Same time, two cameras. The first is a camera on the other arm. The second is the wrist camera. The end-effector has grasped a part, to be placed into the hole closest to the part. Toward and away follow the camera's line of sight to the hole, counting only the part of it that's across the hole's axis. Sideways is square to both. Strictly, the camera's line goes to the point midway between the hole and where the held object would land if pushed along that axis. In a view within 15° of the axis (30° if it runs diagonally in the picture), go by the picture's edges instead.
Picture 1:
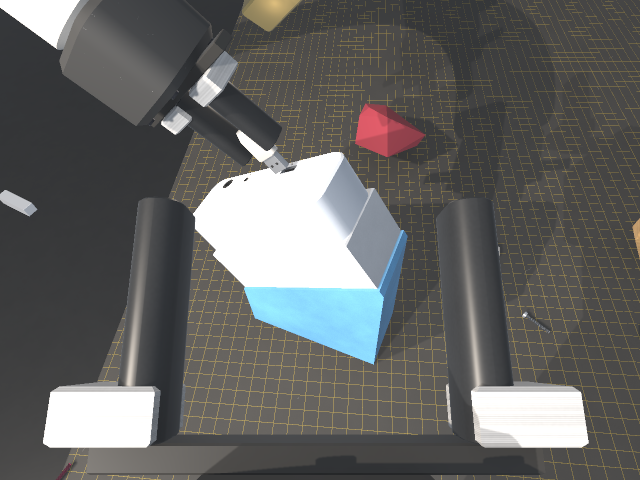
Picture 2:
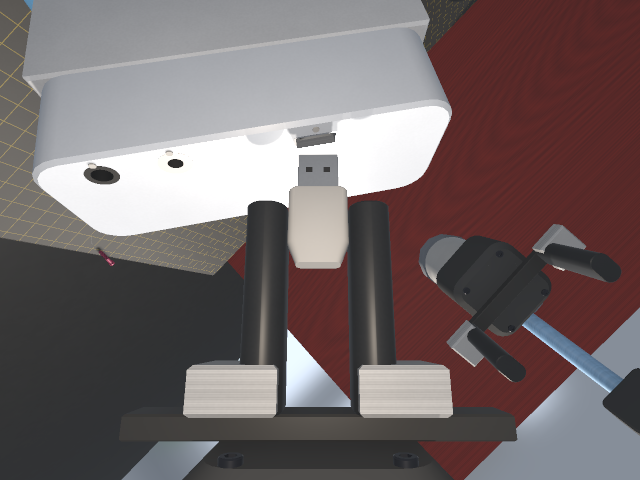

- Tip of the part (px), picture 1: (282, 169)
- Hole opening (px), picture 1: (288, 169)
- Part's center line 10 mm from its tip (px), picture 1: (271, 157)
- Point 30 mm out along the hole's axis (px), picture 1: (261, 132)
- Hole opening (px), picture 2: (316, 140)
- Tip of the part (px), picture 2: (318, 158)
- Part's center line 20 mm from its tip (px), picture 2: (318, 215)
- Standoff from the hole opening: 4 mm
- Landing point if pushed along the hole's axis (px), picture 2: (315, 148)
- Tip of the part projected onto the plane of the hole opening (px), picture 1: (285, 173)
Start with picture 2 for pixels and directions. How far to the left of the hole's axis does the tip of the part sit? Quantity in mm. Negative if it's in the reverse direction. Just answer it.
1
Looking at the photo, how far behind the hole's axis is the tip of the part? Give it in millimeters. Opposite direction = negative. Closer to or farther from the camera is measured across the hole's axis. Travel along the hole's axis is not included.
4
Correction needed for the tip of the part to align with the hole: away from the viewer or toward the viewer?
Toward
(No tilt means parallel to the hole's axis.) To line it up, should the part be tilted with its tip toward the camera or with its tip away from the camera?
Tilt it 2° with its tip toward the camera.
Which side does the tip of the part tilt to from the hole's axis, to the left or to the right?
Right
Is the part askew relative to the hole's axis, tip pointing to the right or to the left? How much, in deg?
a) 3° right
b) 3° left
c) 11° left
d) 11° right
d
